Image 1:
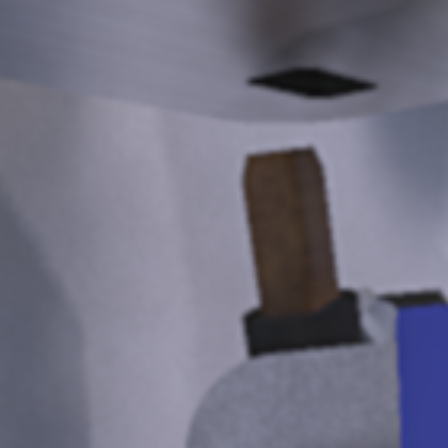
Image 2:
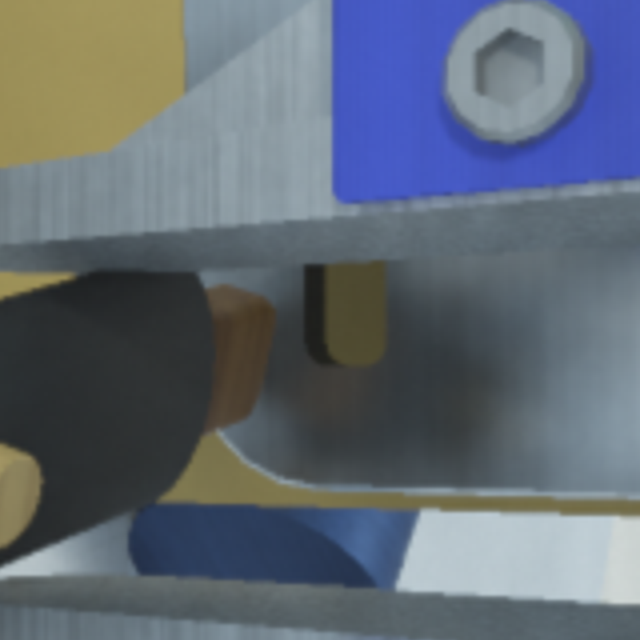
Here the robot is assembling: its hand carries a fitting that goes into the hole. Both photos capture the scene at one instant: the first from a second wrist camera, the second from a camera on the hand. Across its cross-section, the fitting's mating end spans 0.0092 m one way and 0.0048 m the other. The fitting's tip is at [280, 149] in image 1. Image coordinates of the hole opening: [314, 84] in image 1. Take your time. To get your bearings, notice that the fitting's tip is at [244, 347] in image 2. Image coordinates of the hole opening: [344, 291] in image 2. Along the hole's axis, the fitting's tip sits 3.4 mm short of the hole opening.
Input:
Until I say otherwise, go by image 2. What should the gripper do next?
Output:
Tilt the fitting's rear end 9° up in the image, pivoting on its tip. Turn it 19° counterclockwise, as seen from its rear end. Move the fitting 3.9 mm up in the image and 6.0 mm towards the camera. Then guide it straight in.
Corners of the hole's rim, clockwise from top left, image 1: [235, 81], [306, 64], [387, 86], [320, 101]
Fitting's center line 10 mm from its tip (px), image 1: [298, 276]
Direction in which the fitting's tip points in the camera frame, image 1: [-0.13, -0.95, -0.28]
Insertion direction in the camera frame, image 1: [-0.07, -0.99, -0.13]
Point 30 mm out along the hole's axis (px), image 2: [114, 283]
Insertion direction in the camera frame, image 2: [0.58, -0.06, 0.81]
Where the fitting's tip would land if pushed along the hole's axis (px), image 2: [266, 347]
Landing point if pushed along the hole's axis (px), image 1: [277, 106]

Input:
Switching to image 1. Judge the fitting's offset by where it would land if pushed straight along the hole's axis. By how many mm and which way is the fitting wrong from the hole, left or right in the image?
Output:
2.9 mm left

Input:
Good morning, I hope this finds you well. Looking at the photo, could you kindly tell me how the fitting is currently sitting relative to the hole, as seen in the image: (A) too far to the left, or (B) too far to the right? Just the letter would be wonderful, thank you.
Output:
A
